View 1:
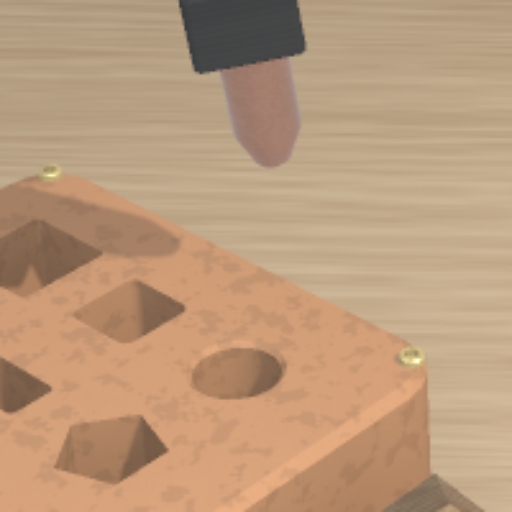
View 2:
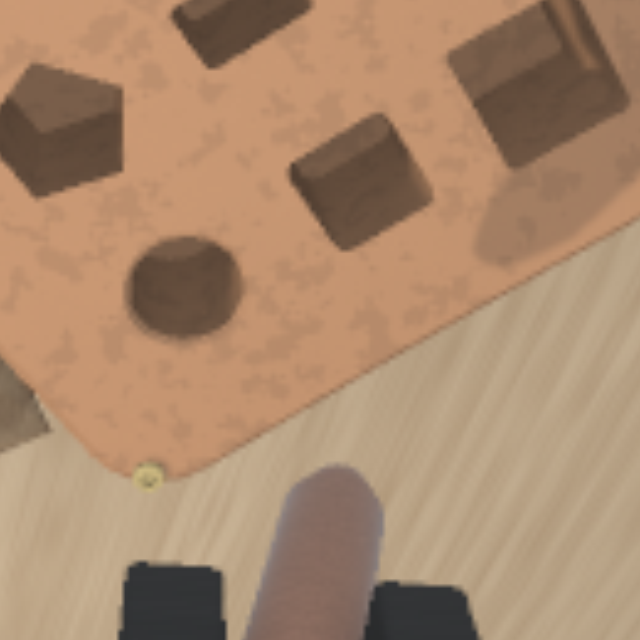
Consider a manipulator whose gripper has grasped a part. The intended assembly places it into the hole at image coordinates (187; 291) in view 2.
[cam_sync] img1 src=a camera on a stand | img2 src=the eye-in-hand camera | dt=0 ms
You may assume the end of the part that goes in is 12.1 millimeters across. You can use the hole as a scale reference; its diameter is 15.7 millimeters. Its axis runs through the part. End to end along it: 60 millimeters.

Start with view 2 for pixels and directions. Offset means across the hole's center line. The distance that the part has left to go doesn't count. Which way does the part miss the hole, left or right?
right

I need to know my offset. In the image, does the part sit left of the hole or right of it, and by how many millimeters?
Right of it, 13 mm

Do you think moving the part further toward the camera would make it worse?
No

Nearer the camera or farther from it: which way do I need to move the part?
Nearer the camera.

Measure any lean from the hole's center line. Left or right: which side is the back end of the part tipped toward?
Left

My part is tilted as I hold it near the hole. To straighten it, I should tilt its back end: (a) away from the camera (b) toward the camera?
a

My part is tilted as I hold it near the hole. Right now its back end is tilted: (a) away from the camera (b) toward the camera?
b

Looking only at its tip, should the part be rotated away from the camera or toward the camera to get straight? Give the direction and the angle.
Toward the camera, 11°
